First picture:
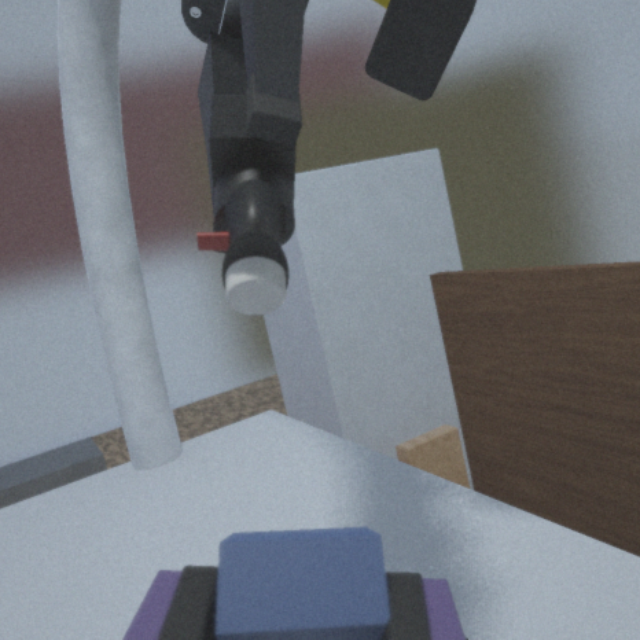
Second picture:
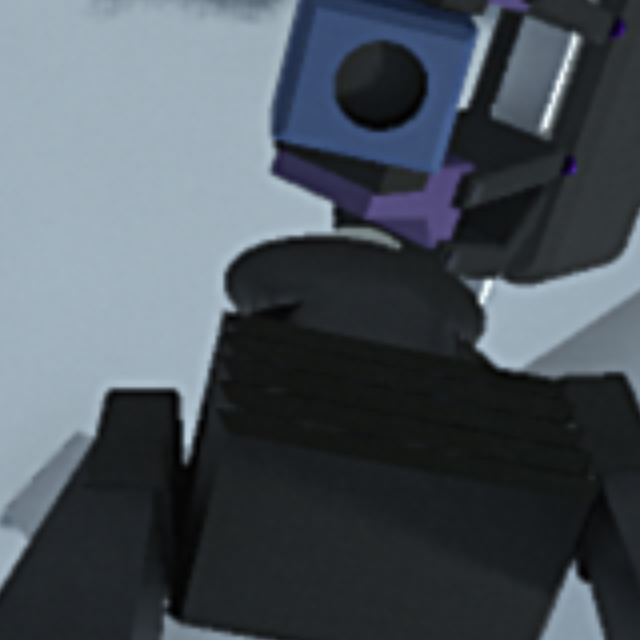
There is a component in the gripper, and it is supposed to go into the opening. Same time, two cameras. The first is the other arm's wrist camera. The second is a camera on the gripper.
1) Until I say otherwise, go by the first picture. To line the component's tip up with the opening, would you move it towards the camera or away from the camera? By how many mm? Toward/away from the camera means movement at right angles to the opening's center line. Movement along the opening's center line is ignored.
towards, 7.2 mm

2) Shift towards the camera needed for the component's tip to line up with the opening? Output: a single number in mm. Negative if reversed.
7.2

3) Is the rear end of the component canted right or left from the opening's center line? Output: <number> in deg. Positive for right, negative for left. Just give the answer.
-1

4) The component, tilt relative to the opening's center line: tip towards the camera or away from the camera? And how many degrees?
towards, 1°

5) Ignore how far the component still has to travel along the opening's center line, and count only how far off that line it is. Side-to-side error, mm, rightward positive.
-9.0 mm

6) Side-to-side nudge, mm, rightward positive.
9.0 mm
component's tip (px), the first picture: [256, 298]
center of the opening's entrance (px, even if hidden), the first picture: [300, 550]
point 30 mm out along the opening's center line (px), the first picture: [295, 408]
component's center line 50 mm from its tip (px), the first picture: [254, 170]
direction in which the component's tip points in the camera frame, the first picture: [0.09, 0.78, -0.62]
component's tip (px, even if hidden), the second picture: [354, 279]
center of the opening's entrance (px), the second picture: [381, 86]
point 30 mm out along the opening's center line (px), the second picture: [398, 141]
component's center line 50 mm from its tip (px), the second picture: [374, 485]
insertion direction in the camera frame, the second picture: [-0.07, -0.36, 0.93]
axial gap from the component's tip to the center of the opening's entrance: 65.7 mm
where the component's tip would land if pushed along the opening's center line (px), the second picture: [327, 125]
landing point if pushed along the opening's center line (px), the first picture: [253, 564]
